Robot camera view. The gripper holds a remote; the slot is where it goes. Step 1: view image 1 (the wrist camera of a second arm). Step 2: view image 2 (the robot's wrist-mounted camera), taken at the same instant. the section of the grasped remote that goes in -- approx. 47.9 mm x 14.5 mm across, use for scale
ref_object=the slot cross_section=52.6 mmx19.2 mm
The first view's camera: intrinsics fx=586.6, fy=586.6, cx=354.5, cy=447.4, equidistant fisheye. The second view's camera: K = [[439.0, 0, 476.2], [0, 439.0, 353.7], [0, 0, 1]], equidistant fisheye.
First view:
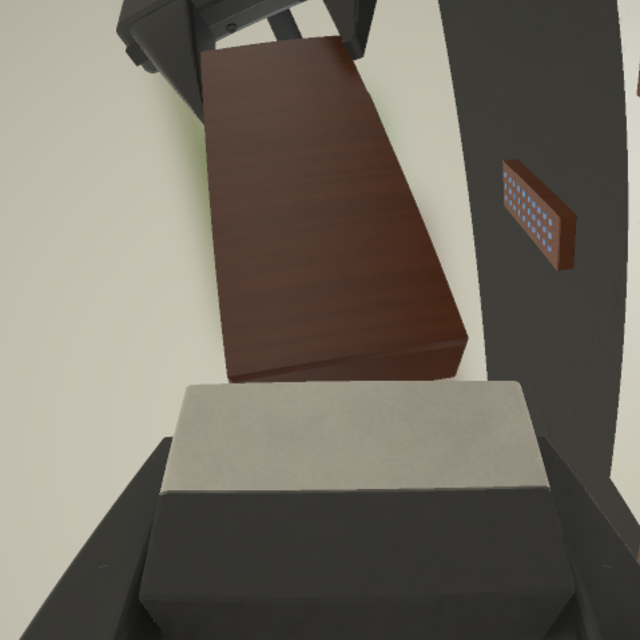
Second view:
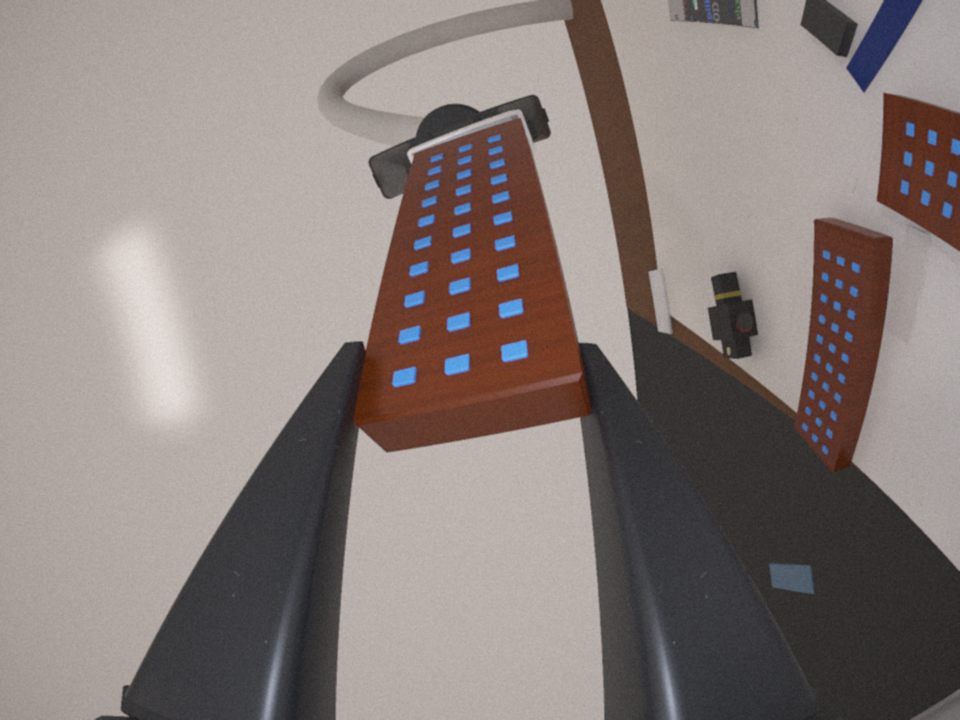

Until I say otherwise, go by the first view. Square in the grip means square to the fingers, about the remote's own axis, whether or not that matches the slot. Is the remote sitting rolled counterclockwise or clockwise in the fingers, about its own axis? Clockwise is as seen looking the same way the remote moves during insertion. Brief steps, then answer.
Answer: Across its tip, its midline runs from (237, 398) to (459, 361)
Square in the fingers, that would run from (250, 415) to (459, 340)
So it's rolled about 21° counterclockwise
So: counterclockwise
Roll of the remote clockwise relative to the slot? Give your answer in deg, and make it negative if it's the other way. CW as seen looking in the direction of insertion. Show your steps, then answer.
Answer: Across its tip, its midline runs from (237, 398) to (459, 361)
Matched to the slot, that would run from (237, 398) to (459, 361)
So it's rolled about 0°
So: 0
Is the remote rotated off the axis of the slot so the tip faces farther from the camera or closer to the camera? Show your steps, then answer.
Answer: Tip at (351, 378)
50 mm back along its center line: (310, 210)
If it were straight, that would be at (348, 253)
The difference has a component of 49.1 px closer to the camera
At about 3.36 px/mm, that's 49.1 / 3.36 = 14.6 mm
Its back end leans asin(14.6 / 50) = 17° that way, so its tip points farther from the camera
So: farther
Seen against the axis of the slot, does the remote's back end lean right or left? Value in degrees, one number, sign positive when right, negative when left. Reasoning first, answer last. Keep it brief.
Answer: Tip at (351, 378)
50 mm back along its center line: (310, 210)
If it were straight, that would be at (348, 253)
The difference has a component of 36.4 px left
At about 3.89 px/mm, that's 36.4 / 3.89 = 9.4 mm
Its back end leans asin(9.4 / 50) = 11° that way, so its tip points right
So: -11
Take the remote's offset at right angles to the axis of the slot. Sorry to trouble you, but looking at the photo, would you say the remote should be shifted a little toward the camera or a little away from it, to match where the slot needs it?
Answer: toward
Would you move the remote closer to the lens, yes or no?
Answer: Yes
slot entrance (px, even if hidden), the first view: (353, 428)
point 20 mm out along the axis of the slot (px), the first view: (351, 355)
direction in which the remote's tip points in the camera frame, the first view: [0.21, 0.90, -0.39]
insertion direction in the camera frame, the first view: [0.02, 0.76, -0.65]
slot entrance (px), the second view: (472, 151)
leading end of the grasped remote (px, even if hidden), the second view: (472, 148)
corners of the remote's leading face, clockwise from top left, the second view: (417, 153), (519, 119), (527, 144), (429, 176)
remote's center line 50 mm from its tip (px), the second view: (471, 204)
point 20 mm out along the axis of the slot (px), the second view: (475, 154)
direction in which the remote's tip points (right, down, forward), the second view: [0.00, -0.76, 0.65]
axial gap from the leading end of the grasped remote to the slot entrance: 16.2 mm
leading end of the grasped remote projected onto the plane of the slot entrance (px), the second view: (469, 146)
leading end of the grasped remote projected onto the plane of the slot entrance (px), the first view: (352, 439)
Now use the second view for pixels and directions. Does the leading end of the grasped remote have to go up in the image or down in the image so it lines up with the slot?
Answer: down
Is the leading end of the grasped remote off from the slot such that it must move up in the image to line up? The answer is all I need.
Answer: no
